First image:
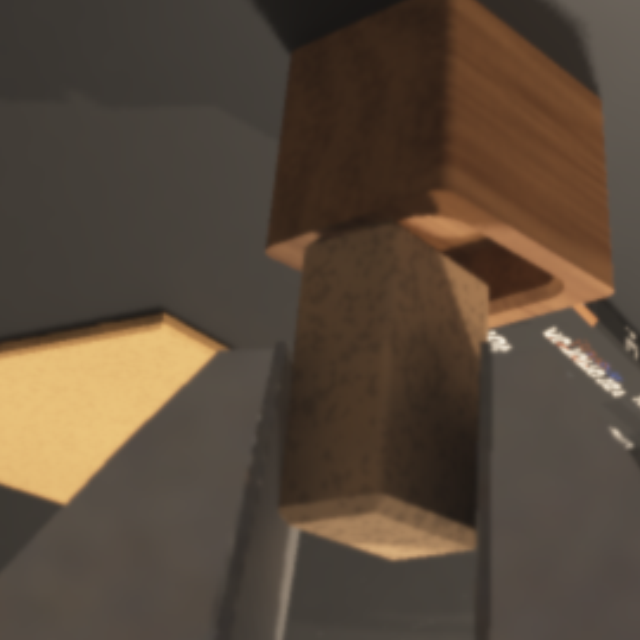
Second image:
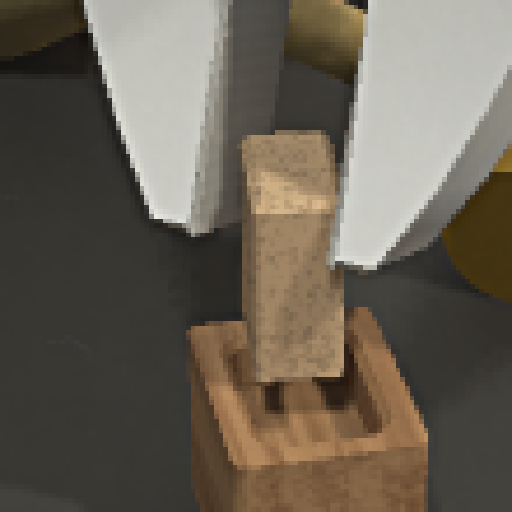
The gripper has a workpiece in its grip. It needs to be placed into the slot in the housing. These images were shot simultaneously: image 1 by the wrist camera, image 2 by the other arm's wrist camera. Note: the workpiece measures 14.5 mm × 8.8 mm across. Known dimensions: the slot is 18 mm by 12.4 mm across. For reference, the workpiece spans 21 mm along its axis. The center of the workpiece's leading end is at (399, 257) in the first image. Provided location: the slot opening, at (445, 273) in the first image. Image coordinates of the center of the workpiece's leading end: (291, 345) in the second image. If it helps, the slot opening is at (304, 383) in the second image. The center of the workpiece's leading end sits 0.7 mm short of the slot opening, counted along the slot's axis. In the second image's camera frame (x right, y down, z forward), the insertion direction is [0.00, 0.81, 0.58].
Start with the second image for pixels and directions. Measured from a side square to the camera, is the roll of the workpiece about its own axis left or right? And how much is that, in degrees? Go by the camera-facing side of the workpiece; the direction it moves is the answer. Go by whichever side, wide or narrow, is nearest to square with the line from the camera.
right, 6°
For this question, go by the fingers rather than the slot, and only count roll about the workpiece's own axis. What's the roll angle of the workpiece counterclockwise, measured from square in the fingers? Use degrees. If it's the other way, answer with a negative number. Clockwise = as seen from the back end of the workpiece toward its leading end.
30
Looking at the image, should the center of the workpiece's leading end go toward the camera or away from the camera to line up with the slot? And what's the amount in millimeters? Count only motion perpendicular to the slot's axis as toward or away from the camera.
toward, 5.6 mm
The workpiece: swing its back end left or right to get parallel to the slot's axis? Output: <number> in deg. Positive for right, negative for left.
0
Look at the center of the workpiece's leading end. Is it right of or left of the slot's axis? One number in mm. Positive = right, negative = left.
-1.4
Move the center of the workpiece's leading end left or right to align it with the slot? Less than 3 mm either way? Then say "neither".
neither
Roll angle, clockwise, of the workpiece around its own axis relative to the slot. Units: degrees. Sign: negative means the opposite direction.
7
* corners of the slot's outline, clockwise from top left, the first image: (317, 255), (436, 215), (566, 289), (453, 321)
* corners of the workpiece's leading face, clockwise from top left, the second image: (250, 313), (318, 309), (333, 379), (262, 383)
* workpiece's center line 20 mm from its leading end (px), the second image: (292, 171)
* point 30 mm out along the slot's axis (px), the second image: (307, 114)
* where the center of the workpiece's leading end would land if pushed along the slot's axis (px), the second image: (291, 351)
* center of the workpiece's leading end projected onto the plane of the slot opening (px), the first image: (400, 249)
